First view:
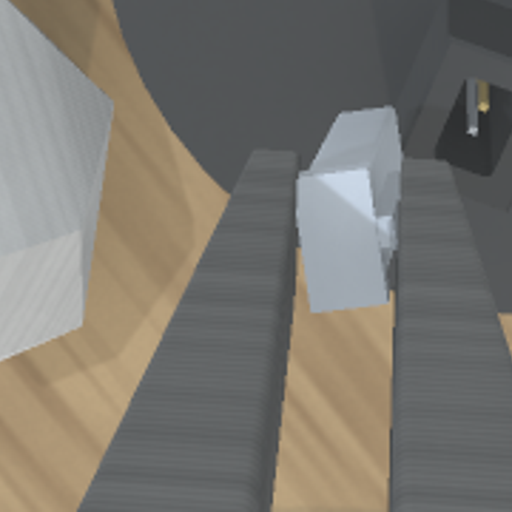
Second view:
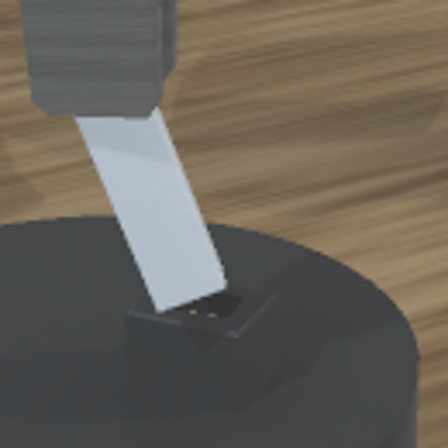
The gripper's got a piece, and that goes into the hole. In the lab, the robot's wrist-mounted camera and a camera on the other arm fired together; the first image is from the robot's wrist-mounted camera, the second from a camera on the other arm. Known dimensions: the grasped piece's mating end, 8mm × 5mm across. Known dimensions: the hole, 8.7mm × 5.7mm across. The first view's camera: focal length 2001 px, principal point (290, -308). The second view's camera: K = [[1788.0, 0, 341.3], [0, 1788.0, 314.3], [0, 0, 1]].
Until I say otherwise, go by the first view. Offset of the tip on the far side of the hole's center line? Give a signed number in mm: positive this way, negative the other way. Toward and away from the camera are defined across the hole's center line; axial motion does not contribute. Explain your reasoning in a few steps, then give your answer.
The first view: tip at (372, 156), hole at (478, 127)
The second view: tip at (190, 291), hole at (201, 301)
Let g be the gap along the axis, d the offset away from the first view's camera, and s the offset to the right in the first view
s ≈ -9.1 mm
In the first view it looks 2.1 mm out along the axis: 0.48 g + 0.87 d + 0.05 s = 2.1
In the second view it looks 1.1 mm out along the axis: 0.89 g - 0.04 d + 0.46 s = 1.1
Solving: g = 5.9 mm, d = -0.3 mm
Answer: -0.3
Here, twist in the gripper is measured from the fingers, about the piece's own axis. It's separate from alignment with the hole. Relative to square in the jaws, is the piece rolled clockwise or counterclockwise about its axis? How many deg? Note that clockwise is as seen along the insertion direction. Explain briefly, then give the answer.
Across its tip, its midline runs from (343, 160) to (402, 152)
Square in the fingers, that would run from (343, 154) to (402, 158)
So it's rolled about 12° counterclockwise
Answer: counterclockwise, 12 degrees
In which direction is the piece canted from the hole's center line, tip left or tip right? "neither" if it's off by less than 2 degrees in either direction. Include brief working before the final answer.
Tip at (372, 156)
20 mm back along its center line: (351, 210)
If it were straight, that would be at (366, 291)
The difference has a component of 14.4 px left
At about 13.32 px/mm, that's 14.4 / 13.32 = 1.1 mm
Its back end leans asin(1.1 / 20) = 3° that way, so its tip points right
Answer: right
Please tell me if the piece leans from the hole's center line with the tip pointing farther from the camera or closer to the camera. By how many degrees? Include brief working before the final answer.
If it were straight, the piece would be seen about 30° from end-on
It's seen about 12° from end-on
Its back end leans 30 - 12 = 18° closer to the camera, so its tip points farther from the camera
Answer: farther, 18 degrees
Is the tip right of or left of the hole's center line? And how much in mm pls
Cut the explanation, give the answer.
left, 9.1 mm
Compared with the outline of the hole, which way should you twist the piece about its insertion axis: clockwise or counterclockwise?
Twist it clockwise.
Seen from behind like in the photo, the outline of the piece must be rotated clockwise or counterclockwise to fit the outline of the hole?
clockwise
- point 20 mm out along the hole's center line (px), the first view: (485, 254)
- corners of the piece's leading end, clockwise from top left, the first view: (336, 113), (394, 105), (409, 199), (351, 207)
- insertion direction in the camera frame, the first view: [0.07, -0.29, 0.96]
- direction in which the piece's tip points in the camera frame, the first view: [0.12, 0.03, 0.99]
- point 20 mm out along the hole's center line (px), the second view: (197, 140)
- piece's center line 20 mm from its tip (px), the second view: (125, 133)
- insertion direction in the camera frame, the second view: [-0.01, 0.89, 0.46]
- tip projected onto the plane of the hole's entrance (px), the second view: (192, 339)
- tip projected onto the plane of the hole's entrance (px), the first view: (374, 122)
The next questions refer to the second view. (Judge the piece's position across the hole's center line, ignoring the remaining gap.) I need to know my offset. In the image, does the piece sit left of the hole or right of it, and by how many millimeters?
Left of it, 1.2 mm
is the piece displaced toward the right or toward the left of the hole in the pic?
toward the left
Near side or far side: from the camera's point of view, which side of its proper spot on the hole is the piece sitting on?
Near side
